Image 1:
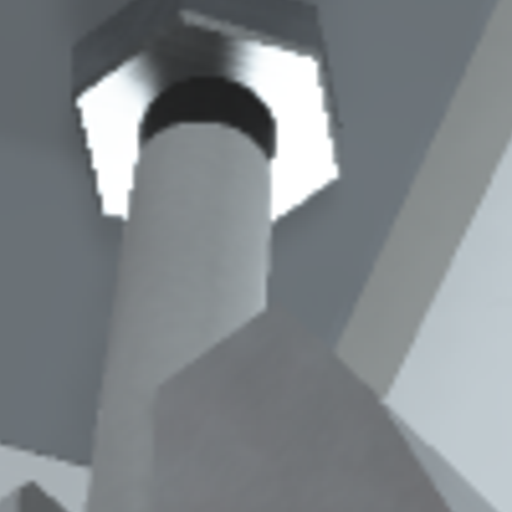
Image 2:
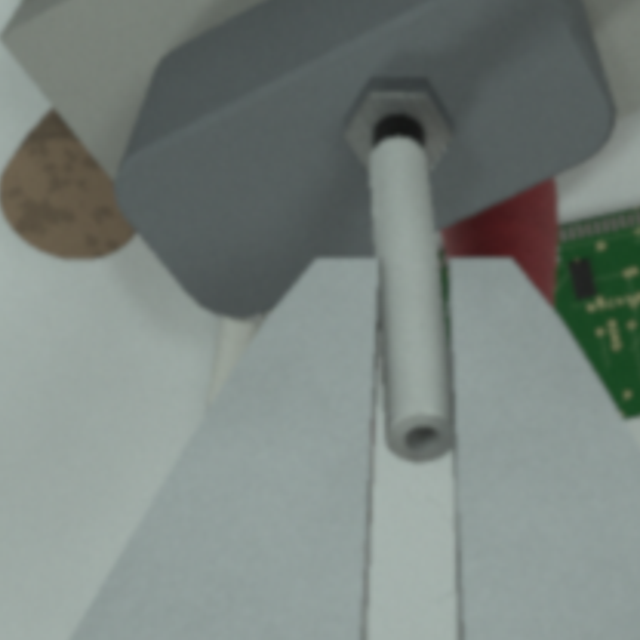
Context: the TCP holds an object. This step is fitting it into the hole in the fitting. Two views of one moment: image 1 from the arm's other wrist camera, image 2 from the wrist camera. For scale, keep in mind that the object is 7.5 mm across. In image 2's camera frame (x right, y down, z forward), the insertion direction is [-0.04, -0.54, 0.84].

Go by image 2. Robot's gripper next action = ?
Swing the object's rear end 3° left and 3° towards the camera, pivoting on its leading end. Shift the object 1 mm towards the camera. Then push it straight in.
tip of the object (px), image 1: [202, 182]
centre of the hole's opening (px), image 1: [208, 137]
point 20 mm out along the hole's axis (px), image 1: [214, 358]
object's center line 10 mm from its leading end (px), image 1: [190, 291]
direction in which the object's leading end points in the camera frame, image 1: [0.04, -0.57, 0.82]
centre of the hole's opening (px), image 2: [398, 138]
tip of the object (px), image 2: [397, 161]
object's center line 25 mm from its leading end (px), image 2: [408, 276]
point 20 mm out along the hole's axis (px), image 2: [398, 216]
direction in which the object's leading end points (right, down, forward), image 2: [-0.08, -0.58, 0.81]
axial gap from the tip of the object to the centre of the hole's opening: 5 mm
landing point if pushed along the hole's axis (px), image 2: [397, 142]
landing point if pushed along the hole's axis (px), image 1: [201, 129]
